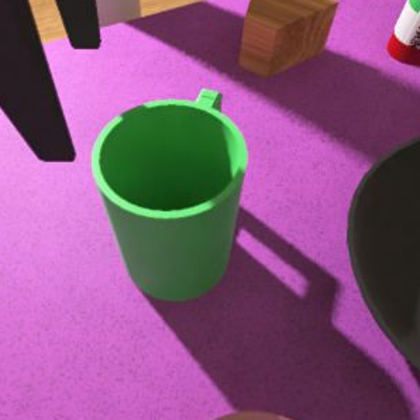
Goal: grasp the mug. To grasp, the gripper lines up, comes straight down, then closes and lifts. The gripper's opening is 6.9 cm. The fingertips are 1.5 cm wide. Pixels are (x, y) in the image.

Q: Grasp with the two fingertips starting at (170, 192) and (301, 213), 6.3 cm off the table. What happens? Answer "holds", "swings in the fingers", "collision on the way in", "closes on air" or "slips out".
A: holds
